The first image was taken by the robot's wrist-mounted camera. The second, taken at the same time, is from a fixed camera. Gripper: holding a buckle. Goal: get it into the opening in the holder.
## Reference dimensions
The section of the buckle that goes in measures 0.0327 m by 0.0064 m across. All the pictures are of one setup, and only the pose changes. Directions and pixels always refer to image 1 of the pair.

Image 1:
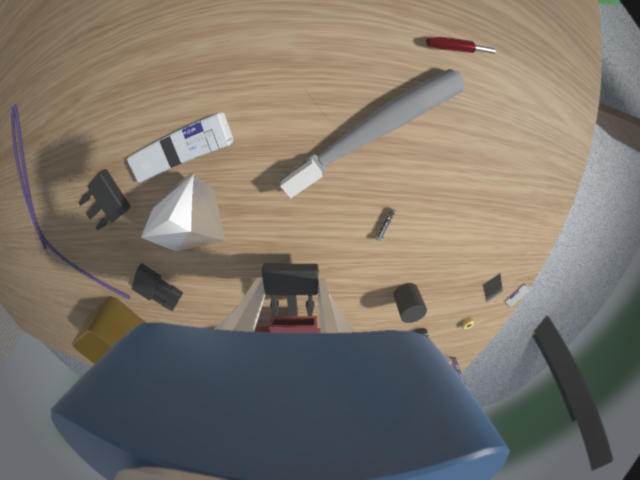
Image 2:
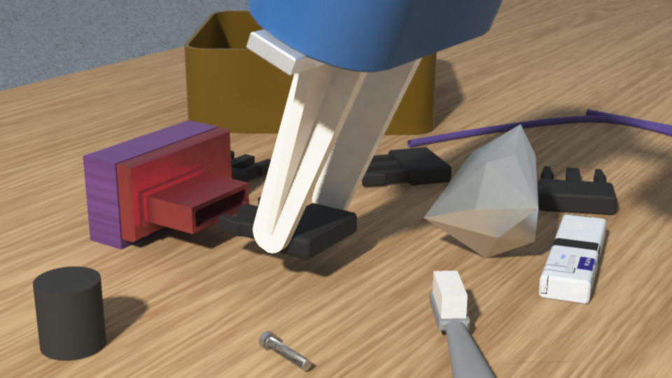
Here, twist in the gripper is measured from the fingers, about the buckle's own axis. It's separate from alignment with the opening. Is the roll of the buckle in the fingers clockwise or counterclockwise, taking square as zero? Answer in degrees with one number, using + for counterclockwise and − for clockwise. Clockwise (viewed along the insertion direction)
0
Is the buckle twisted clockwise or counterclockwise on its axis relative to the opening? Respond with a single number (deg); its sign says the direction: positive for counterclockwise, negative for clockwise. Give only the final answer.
0
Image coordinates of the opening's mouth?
[293, 321]
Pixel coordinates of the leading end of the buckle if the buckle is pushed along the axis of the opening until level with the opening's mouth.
[293, 321]

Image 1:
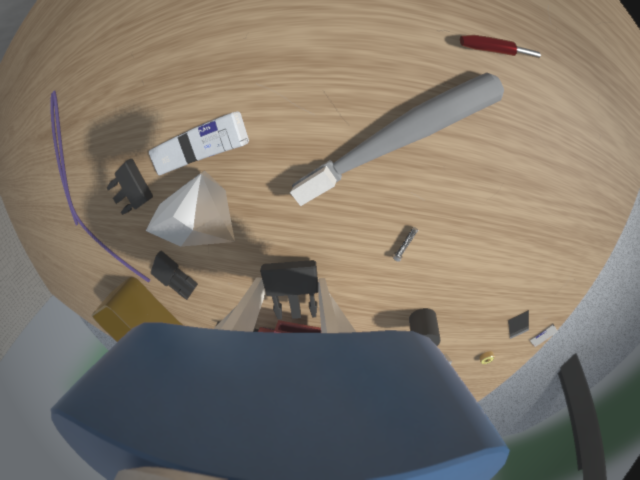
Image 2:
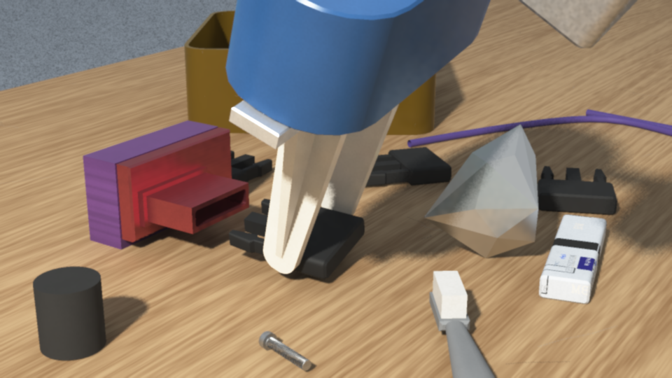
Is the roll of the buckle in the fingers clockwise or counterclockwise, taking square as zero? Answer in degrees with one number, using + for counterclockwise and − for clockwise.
0
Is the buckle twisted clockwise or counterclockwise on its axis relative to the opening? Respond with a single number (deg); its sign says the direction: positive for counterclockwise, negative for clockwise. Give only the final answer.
12
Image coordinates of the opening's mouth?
[299, 330]
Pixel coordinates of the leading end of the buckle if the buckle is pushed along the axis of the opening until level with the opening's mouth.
[297, 324]

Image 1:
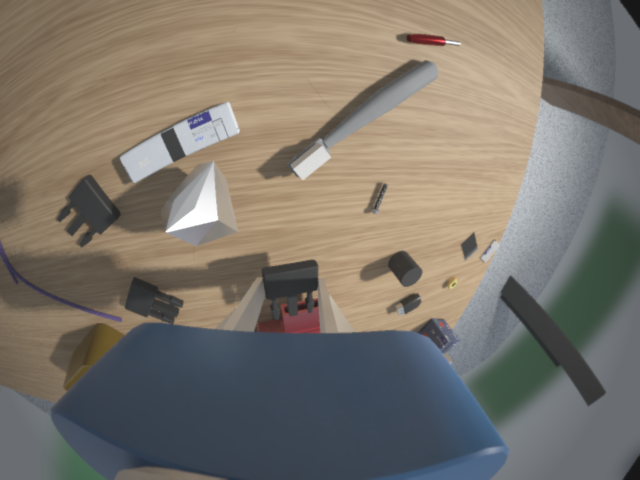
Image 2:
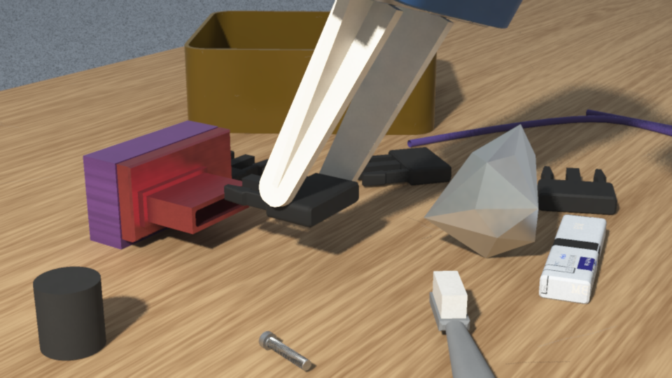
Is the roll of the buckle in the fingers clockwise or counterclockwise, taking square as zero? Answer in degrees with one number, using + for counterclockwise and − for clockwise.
15
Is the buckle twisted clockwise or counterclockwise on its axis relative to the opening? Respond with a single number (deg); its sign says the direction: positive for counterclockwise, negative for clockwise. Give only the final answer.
1
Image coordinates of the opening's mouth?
[304, 305]
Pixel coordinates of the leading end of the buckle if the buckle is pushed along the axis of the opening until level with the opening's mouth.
[293, 317]

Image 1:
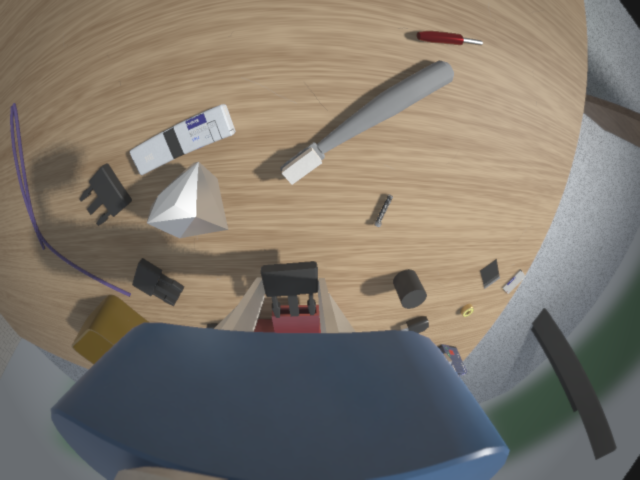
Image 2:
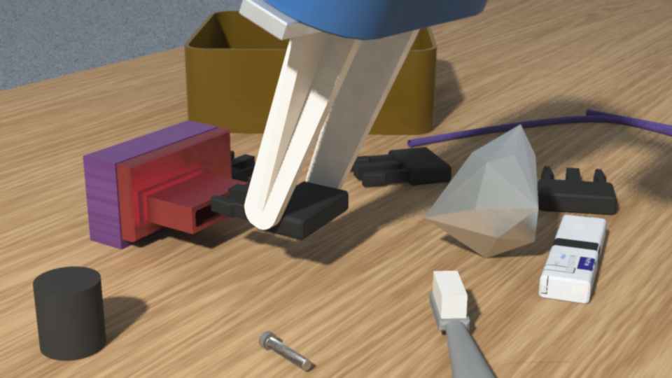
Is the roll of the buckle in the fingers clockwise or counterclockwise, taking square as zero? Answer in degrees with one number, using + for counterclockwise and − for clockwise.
4
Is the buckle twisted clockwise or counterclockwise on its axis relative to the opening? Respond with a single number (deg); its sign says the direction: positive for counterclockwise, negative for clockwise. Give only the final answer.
2
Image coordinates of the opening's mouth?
[295, 310]
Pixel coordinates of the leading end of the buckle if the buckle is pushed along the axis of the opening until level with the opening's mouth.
[295, 318]

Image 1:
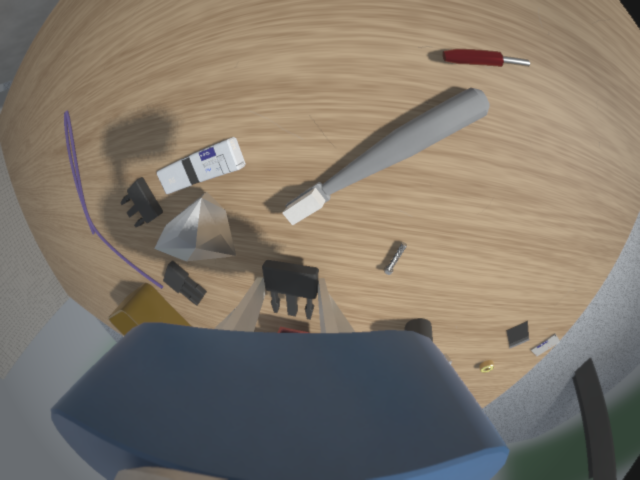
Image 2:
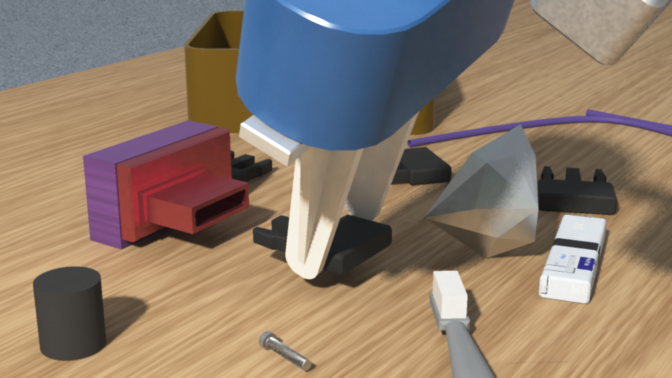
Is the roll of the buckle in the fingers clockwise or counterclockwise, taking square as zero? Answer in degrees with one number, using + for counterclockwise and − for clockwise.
-13
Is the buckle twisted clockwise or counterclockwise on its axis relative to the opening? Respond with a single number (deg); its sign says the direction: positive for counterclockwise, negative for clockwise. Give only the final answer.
2
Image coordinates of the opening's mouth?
[299, 336]
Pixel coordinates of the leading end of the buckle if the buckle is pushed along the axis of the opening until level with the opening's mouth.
[295, 332]

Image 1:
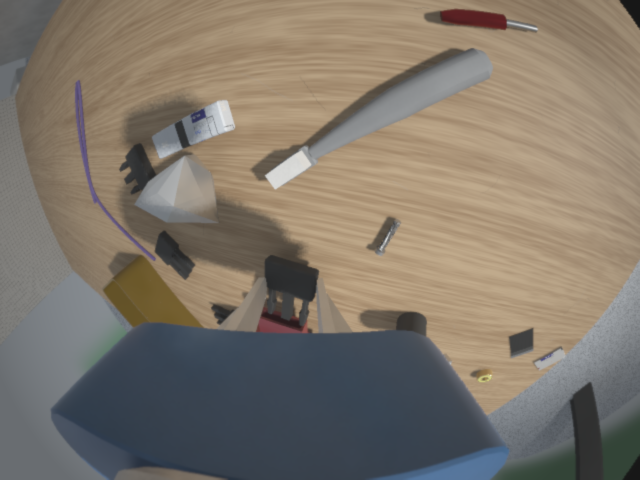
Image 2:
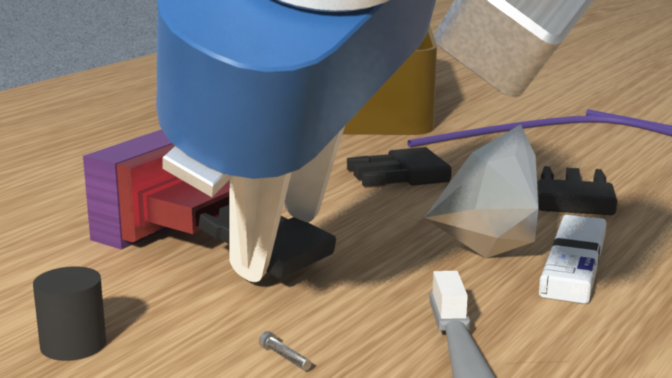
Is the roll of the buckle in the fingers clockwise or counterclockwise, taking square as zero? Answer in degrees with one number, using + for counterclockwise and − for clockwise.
-22
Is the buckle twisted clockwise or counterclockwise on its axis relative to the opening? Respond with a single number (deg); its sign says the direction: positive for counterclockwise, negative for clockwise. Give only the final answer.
-2
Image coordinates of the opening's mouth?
[281, 318]
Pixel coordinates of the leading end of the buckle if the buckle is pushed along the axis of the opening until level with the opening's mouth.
[287, 320]
